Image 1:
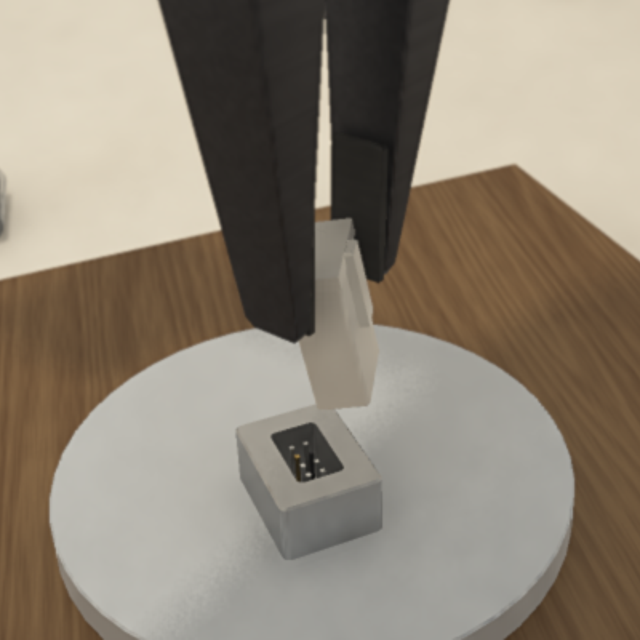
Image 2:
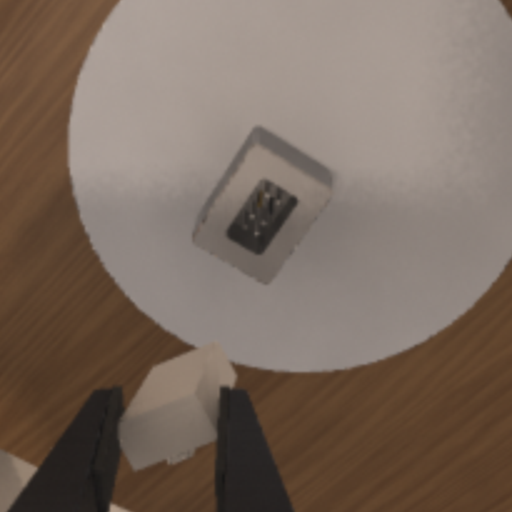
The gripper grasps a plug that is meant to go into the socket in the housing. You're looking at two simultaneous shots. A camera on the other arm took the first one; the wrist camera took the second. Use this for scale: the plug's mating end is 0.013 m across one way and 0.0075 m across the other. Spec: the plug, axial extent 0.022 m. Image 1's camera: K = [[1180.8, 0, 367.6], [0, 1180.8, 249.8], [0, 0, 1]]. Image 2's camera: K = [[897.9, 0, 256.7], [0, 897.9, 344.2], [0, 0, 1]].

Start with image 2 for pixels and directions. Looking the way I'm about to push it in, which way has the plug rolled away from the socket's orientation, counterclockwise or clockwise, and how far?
Clockwise, 31°.

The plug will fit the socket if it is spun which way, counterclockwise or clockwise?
counterclockwise

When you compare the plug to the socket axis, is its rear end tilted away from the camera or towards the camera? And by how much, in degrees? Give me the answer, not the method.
towards, 7°

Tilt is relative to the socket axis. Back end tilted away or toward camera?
toward

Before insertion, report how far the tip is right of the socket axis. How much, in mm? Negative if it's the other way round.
-8.1

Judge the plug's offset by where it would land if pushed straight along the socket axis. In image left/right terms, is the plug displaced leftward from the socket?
Yes

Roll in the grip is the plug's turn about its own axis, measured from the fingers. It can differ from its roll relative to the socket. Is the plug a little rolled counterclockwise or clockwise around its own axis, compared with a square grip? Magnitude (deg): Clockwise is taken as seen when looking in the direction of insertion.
counterclockwise, 26°

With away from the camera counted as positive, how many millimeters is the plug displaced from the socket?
17.6 mm

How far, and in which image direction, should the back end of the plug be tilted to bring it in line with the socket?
7° to the right

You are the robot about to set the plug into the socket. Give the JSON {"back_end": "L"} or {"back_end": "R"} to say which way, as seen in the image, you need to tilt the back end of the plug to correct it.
{"back_end": "R"}
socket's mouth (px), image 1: [306, 451]
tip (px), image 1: [349, 379]
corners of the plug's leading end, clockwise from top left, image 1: [329, 353], [380, 349], [370, 407], [316, 411]
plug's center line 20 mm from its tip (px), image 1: [318, 260]
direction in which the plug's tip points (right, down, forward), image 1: [0.19, 0.84, 0.51]
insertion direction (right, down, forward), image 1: [0.02, 0.86, 0.51]
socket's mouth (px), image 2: [261, 217]
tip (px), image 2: [194, 372]
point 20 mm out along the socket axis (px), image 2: [257, 264]
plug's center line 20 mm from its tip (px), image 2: [166, 427]
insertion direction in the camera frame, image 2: [0.03, -0.51, 0.86]
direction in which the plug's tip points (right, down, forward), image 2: [0.14, -0.38, 0.91]
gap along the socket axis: 27.7 mm
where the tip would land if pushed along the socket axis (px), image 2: [207, 296]
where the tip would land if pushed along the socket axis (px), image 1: [353, 527]
